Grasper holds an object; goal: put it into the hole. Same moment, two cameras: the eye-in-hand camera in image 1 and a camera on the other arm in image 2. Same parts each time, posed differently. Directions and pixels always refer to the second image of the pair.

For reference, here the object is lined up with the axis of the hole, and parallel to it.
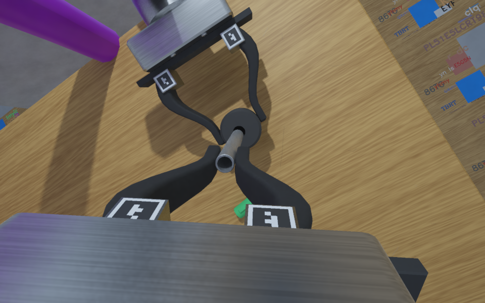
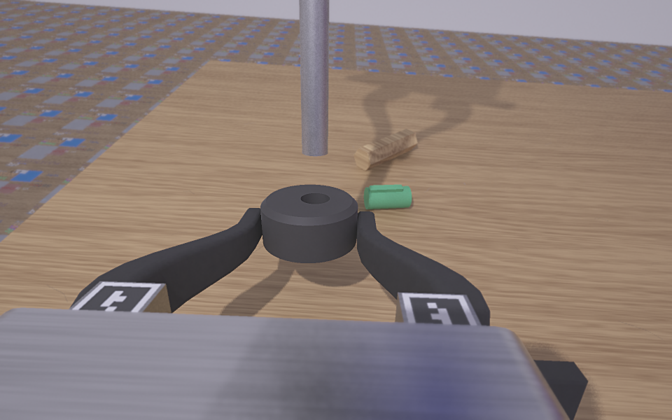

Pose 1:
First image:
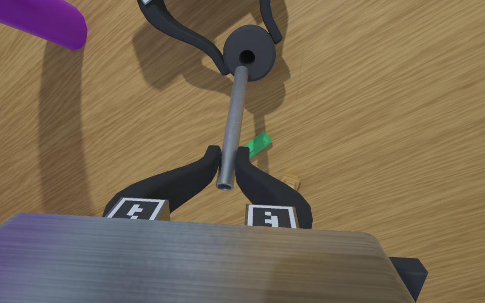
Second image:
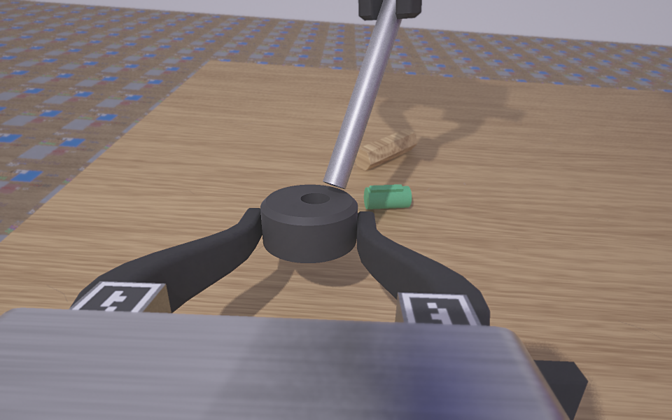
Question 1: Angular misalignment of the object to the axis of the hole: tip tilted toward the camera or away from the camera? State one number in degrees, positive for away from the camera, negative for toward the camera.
-23
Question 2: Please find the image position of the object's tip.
(334, 185)
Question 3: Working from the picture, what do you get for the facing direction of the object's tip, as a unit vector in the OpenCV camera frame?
[-0.32, 0.95, 0.00]

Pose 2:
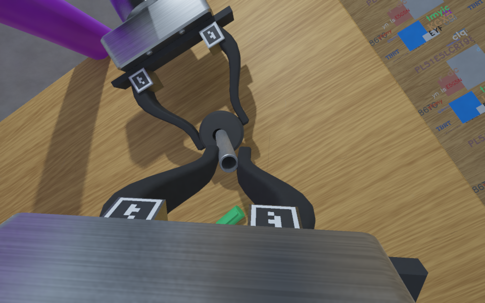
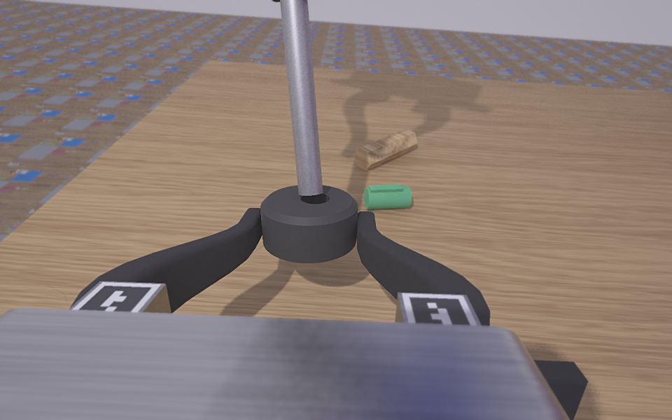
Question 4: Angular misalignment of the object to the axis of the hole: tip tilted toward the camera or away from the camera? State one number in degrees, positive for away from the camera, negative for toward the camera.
-10
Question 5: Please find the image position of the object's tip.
(310, 193)
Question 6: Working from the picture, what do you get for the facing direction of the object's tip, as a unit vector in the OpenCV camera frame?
[0.07, 0.97, 0.24]

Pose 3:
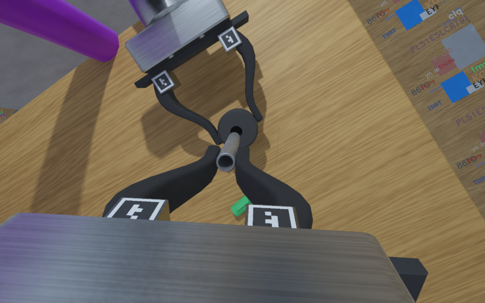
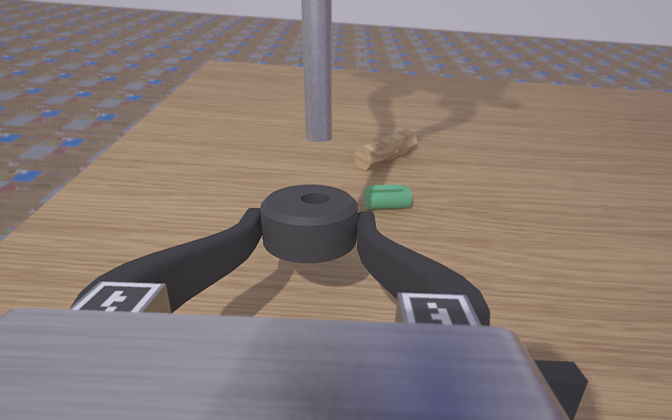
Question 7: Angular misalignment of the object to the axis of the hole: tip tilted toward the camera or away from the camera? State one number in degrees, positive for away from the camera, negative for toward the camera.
2
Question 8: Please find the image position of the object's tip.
(318, 138)
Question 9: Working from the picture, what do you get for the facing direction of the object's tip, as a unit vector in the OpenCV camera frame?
[0.00, 0.90, 0.43]

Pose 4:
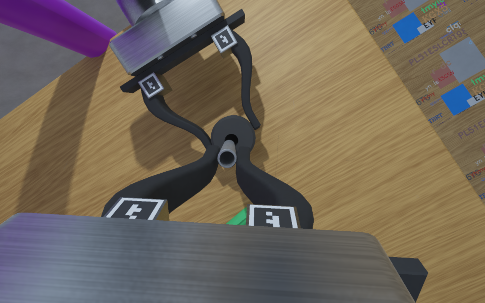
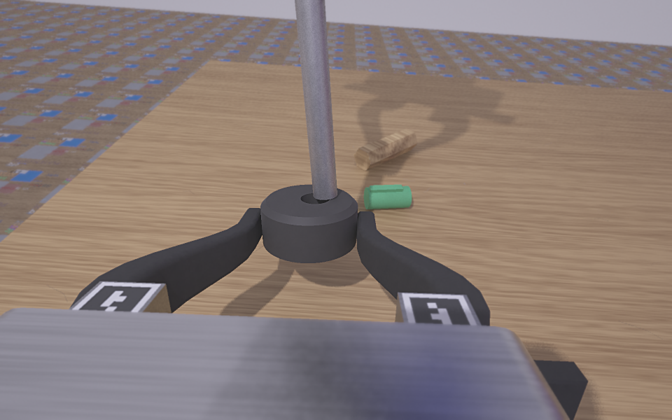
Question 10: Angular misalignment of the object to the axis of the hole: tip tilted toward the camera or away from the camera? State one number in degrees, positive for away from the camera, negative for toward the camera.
2
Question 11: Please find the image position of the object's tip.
(325, 194)
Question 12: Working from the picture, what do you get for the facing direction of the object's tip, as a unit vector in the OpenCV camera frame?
[0.06, 0.90, 0.43]
